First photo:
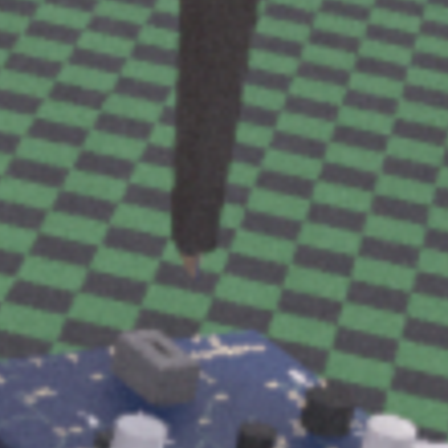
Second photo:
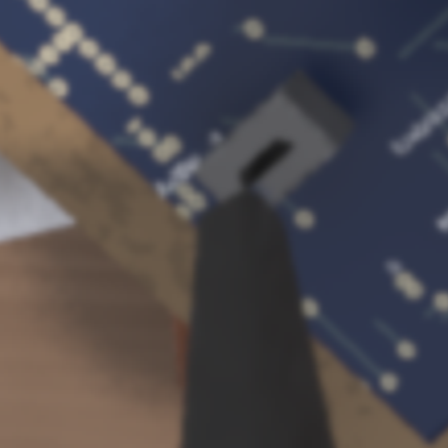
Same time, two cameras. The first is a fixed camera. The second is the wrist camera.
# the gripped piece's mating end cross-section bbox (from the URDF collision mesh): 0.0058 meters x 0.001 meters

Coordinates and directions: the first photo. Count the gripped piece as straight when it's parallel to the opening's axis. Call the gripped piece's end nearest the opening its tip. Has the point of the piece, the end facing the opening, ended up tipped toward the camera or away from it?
Away from it

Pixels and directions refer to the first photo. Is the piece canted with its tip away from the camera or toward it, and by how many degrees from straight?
Tip away from the camera, 18°

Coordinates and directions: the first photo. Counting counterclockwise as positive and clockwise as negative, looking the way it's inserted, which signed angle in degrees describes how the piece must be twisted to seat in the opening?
13°

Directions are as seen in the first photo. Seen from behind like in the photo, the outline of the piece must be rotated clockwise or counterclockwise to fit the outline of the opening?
counterclockwise

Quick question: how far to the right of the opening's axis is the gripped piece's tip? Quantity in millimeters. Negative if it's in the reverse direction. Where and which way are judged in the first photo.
2.1

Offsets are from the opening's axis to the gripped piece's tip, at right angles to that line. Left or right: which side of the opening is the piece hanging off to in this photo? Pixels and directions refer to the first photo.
right

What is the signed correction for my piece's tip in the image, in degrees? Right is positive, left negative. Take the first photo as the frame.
-4°

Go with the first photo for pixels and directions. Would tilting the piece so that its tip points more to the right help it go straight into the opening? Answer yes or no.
no

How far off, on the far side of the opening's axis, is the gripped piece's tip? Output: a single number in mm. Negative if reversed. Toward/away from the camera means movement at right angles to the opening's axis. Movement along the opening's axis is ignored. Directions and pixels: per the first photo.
-2.4

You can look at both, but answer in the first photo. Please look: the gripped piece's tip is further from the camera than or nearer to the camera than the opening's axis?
nearer
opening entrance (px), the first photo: [159, 347]
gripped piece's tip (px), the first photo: [190, 268]
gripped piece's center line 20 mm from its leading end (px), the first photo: [202, 155]
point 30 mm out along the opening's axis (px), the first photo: [198, 150]
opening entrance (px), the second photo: [263, 162]
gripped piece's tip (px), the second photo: [239, 201]
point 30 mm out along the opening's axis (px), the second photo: [147, 312]
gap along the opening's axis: 13.6 mm
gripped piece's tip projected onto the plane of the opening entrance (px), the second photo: [287, 139]
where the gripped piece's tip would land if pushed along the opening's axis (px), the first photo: [172, 357]

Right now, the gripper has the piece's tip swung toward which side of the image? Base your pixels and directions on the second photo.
Left

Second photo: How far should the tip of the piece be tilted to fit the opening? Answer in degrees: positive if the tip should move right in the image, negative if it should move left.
+18°
